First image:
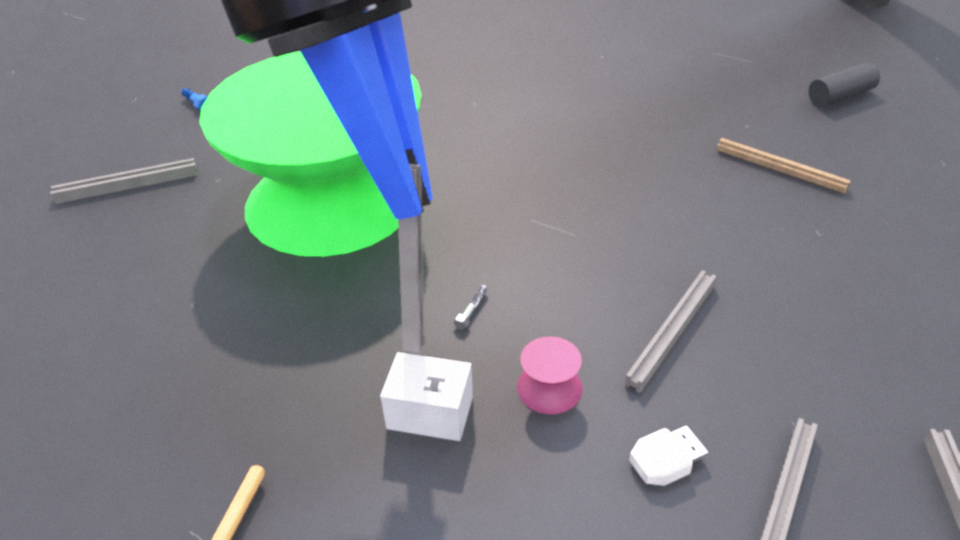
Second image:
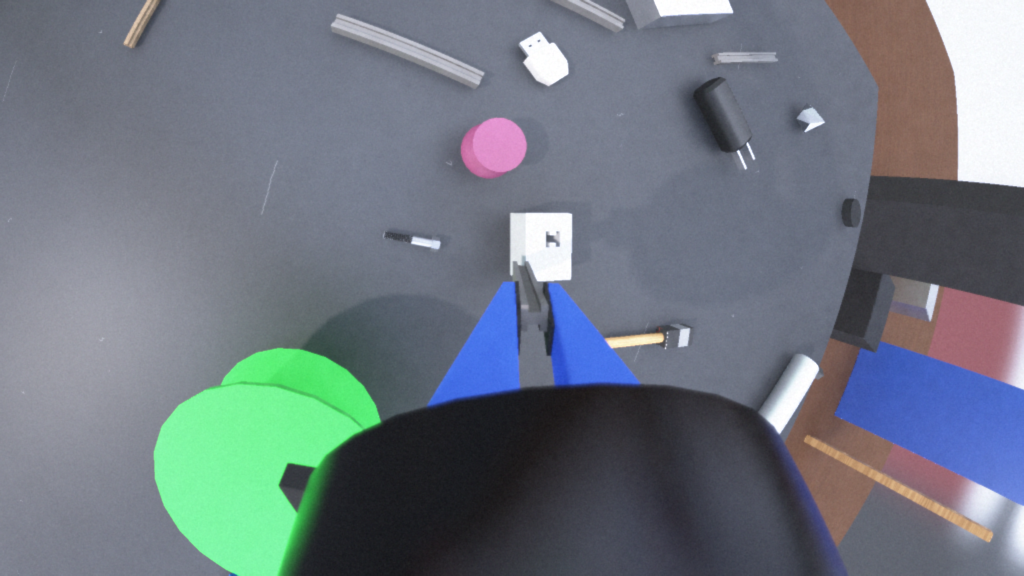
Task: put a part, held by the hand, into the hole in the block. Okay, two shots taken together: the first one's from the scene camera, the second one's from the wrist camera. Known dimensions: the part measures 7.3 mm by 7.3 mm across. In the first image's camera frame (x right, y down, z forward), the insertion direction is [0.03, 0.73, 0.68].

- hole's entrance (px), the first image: (434, 384)
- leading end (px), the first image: (413, 347)
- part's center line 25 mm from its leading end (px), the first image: (412, 293)
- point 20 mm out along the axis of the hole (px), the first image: (431, 351)
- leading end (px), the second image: (520, 268)
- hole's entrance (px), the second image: (552, 239)
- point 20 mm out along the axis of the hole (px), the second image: (572, 242)
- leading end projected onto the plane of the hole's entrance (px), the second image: (519, 268)
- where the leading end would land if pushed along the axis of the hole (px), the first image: (414, 349)

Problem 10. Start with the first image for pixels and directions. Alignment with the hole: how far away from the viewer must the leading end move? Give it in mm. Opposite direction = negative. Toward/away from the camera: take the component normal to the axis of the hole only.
-20.2

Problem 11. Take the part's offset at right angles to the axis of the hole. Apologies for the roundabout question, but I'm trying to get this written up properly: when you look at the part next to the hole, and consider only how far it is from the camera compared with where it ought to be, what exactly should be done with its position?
Move it closer to the camera

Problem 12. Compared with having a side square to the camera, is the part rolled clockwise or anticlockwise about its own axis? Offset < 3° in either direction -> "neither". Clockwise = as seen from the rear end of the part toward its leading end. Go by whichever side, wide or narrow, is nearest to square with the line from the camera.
clockwise

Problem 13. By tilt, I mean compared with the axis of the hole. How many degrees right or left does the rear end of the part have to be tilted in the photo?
4.5° left.

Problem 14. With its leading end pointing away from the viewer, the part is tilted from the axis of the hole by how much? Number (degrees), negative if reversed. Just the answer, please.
-16.8

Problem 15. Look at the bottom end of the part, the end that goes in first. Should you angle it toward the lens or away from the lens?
away

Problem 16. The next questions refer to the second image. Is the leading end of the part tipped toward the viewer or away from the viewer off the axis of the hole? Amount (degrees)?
16.4° away
